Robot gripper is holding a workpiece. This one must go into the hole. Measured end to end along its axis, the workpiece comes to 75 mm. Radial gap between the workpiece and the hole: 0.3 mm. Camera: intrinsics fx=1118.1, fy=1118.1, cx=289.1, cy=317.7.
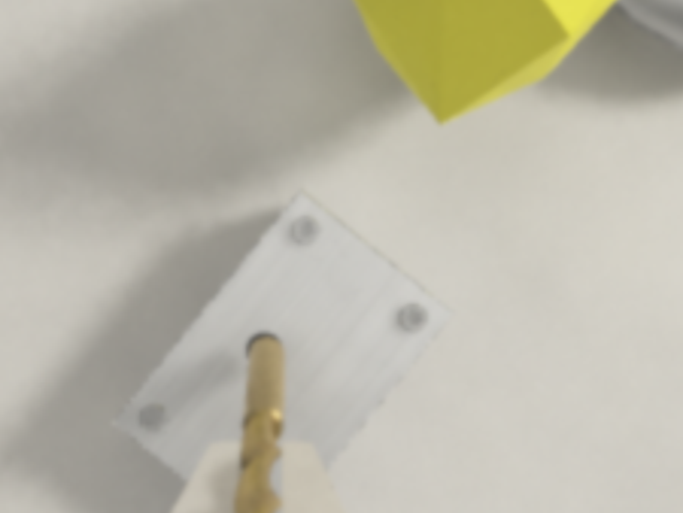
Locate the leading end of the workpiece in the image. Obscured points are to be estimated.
(267, 353)

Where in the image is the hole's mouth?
(264, 350)

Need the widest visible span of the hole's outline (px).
38 px

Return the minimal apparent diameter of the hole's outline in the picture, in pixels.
37 px

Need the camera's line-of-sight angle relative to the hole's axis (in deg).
2°

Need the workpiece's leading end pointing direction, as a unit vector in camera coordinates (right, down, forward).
[0.00, -0.29, 0.96]

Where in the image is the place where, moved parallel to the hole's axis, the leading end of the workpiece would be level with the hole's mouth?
(267, 352)

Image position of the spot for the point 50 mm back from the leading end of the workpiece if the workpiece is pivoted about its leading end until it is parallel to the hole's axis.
(264, 363)

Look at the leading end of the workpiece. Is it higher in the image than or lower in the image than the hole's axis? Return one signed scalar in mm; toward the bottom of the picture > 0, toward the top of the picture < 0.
+0.3

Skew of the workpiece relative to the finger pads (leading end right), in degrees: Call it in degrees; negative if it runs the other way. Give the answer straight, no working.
0

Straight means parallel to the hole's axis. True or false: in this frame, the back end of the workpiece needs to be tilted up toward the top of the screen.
True

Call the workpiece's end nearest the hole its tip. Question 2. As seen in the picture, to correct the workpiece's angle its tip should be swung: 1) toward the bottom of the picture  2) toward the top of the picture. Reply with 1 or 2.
1

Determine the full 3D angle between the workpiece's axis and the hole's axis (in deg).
17°
